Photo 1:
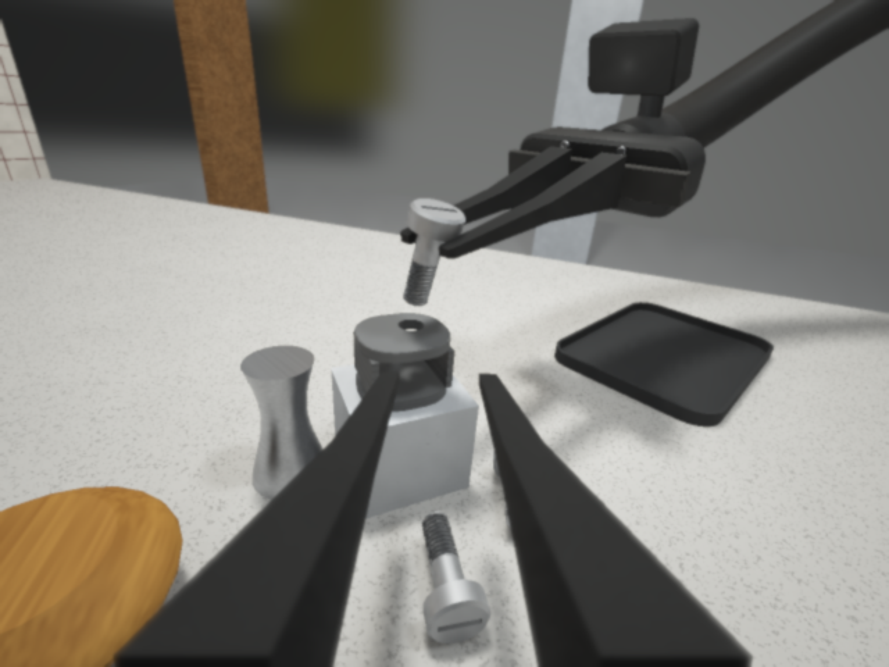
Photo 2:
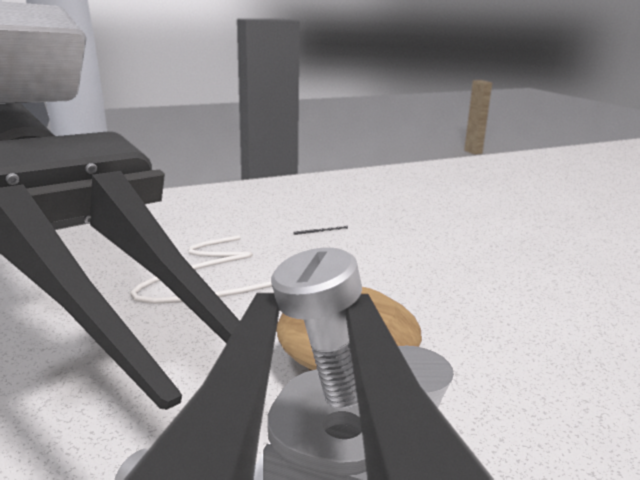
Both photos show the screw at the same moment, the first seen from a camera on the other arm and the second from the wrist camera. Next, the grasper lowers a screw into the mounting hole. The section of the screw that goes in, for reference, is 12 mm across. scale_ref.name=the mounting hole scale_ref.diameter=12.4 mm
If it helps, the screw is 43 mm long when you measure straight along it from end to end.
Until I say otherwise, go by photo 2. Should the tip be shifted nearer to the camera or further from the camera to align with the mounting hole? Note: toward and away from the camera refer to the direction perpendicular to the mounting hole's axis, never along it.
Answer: Further
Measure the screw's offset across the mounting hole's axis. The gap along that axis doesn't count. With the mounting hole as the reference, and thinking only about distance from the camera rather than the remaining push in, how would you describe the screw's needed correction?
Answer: Further from the camera
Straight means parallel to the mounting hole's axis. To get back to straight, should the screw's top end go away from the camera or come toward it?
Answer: Away
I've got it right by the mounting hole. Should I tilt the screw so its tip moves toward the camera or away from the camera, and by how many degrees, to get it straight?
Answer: Tip toward the camera, 3°
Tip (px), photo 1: [414, 299]
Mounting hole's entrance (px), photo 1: [411, 324]
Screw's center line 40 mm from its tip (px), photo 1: [437, 216]
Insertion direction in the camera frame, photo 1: [-0.07, 0.90, 0.44]
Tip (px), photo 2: [345, 395]
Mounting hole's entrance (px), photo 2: [343, 424]
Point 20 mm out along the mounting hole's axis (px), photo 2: [346, 369]
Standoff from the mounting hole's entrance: 12.0 mm
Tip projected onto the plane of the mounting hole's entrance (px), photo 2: [343, 428]
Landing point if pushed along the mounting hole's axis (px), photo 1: [413, 323]
